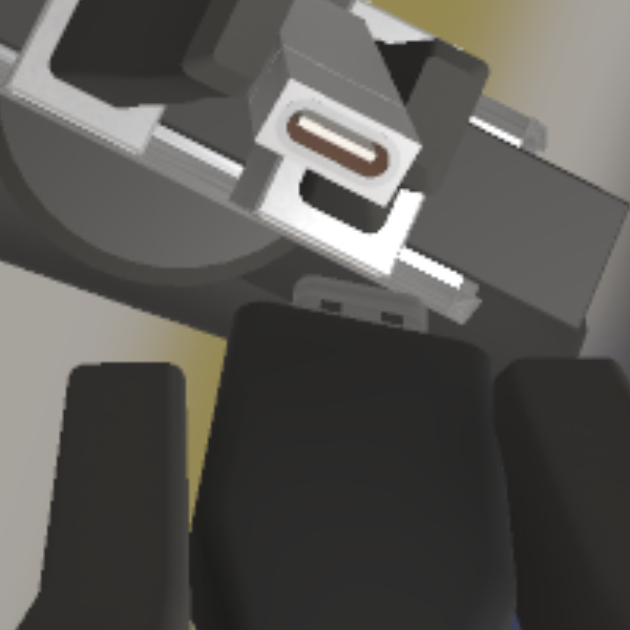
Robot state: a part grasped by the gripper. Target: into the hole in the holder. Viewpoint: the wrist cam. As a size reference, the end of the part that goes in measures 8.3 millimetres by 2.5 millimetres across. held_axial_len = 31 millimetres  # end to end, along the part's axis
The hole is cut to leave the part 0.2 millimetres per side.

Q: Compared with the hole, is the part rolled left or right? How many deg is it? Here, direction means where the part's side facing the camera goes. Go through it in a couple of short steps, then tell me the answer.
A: Across its tip, its midline runs from [295, 286] to [424, 312]
Matched to the hole, that would run from [302, 268] to [416, 331]
So it's rolled about 20° left
So: left, 20 deg

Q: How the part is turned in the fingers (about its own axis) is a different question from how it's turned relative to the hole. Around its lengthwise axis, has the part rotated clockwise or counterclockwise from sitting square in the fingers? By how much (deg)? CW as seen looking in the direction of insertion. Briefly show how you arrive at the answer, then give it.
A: Across its tip, its midline runs from [295, 286] to [424, 312]
Square in the fingers, that would run from [294, 294] to [425, 304]
So it's rolled about 8° clockwise
So: clockwise, 8 deg

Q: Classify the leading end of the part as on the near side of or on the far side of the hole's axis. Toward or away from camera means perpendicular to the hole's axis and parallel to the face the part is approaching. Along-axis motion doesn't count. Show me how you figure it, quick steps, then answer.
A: Tip at [359, 299], hole at [338, 143]
Gap along the axis ≈ 21.3 mm
Pushed straight in, it lands at [324, 166]
Its miss has a component of 18.4 px to the far side
Scale that way ≈ 12.12 px/mm
Offset = 18.4 / 12.12 = 1.5 mm
So: far side

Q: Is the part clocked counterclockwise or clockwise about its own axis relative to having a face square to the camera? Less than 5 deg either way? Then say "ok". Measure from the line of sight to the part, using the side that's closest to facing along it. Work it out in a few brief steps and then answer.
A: Across its tip, its midline runs from [295, 286] to [424, 312]
Square to the camera, that would run from [294, 293] to [425, 306]
So it's rolled about 7° clockwise
So: clockwise

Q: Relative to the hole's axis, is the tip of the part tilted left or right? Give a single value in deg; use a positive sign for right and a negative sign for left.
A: 10

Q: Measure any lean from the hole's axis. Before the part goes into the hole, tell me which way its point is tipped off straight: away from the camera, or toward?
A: Toward

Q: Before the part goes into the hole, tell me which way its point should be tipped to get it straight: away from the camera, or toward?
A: Away

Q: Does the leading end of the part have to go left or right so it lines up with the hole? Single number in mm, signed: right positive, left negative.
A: 1.5
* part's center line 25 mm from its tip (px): [344, 603]
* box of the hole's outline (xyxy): [286, 109, 389, 177]
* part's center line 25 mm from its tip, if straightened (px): [430, 567]
